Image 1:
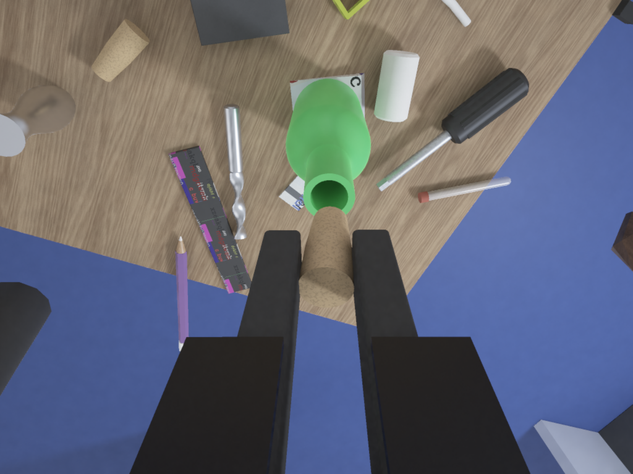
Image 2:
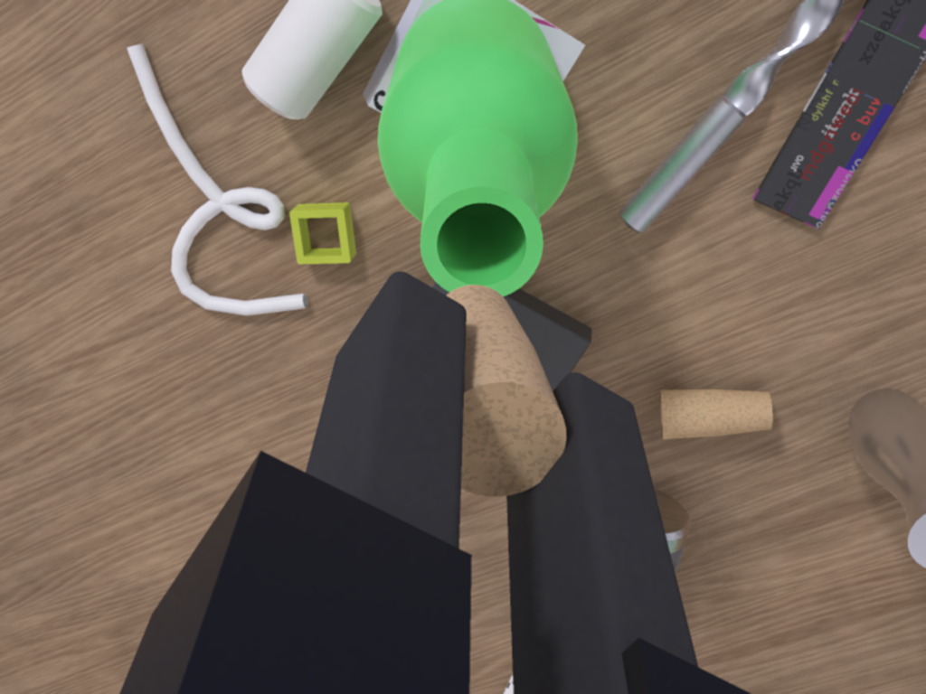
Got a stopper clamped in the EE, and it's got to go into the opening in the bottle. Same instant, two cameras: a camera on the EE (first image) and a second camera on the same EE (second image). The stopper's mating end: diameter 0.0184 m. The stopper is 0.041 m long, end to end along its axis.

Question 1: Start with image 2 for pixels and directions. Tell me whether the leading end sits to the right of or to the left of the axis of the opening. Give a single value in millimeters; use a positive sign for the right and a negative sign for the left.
-2
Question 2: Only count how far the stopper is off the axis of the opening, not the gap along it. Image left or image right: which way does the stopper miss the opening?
Image left
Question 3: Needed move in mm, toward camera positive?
3 mm
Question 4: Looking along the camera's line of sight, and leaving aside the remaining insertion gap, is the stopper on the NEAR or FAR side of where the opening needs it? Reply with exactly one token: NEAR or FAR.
FAR
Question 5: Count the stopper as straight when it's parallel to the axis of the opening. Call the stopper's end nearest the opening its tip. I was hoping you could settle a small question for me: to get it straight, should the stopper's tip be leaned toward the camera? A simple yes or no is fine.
Yes
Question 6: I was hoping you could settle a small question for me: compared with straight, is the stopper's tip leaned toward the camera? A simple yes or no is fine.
No
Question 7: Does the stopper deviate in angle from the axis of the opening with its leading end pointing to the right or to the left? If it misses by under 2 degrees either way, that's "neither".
Left
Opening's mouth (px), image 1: (329, 197)
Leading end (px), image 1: (330, 220)
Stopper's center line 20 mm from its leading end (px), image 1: (328, 249)
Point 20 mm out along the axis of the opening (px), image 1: (329, 217)
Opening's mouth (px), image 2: (481, 245)
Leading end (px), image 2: (472, 321)
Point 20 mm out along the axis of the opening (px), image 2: (483, 286)
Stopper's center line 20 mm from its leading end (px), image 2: (484, 372)
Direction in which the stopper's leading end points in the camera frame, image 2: [-0.09, -0.45, 0.89]
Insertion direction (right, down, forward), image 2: [0.00, -0.49, 0.87]
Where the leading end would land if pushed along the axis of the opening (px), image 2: (471, 257)
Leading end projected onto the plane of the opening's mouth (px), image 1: (329, 191)
